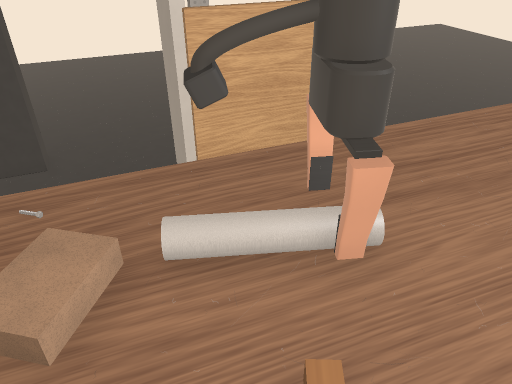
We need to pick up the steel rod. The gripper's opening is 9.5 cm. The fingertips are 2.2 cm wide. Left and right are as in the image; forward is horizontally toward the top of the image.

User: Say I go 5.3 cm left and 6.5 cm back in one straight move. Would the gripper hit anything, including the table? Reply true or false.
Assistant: true
